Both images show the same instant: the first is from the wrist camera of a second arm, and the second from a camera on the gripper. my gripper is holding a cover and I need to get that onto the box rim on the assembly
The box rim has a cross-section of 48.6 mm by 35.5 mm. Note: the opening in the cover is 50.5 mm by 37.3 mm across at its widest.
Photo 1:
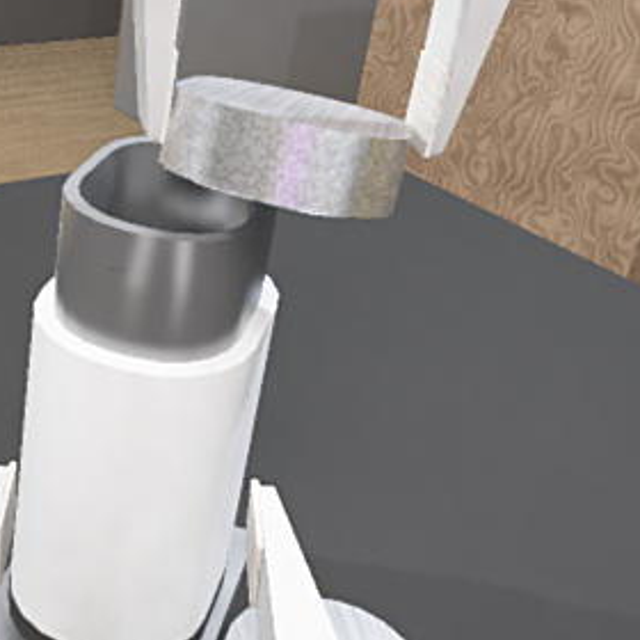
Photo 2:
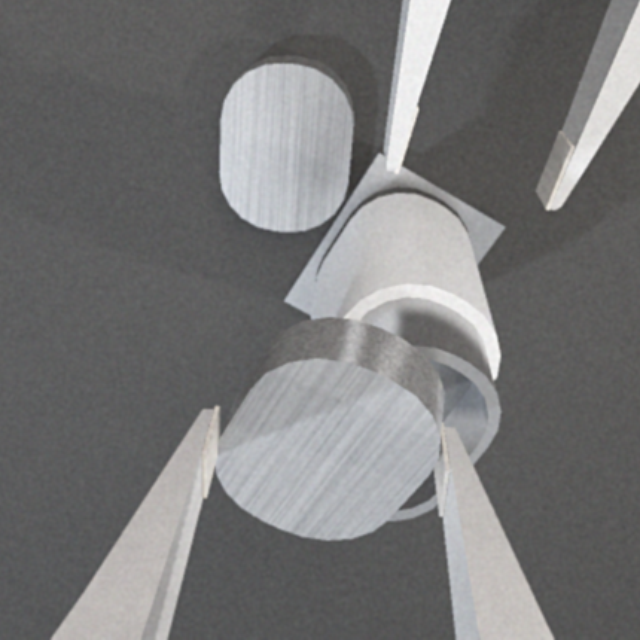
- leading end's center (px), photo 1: x=279, y=178
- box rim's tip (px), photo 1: x=176, y=183
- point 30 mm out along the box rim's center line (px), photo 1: x=200, y=21
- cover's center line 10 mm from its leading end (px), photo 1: x=293, y=122
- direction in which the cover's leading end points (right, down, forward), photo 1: [-0.20, 0.95, 0.25]
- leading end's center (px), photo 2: x=333, y=411
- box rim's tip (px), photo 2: x=401, y=437
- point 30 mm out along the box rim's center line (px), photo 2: x=406, y=530
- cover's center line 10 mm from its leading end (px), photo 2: x=325, y=445
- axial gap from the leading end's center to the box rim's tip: 6 mm
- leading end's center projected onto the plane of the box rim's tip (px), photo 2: x=334, y=396
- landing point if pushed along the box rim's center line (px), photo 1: x=273, y=209
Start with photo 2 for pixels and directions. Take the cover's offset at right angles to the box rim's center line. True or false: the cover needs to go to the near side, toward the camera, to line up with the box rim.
False
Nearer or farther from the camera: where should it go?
farther
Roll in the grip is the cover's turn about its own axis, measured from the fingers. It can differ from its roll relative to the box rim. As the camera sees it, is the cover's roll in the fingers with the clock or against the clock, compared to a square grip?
with the clock
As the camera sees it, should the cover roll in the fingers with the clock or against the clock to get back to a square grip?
against the clock
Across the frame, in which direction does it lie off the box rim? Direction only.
left
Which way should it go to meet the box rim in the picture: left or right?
Right
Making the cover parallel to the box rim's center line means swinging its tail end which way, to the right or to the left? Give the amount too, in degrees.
right, 8°
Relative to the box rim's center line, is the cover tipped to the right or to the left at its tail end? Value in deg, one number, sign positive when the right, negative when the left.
-8
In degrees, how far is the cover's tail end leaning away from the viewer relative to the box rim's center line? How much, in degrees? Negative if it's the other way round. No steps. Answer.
10
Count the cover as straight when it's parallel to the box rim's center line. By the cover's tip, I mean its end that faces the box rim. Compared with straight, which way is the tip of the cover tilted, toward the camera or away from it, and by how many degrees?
Toward the camera, 10°
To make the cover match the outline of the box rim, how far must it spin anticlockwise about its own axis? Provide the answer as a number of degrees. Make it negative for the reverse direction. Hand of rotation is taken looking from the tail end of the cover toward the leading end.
-3
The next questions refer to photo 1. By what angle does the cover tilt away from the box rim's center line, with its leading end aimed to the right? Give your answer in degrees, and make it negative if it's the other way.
-4
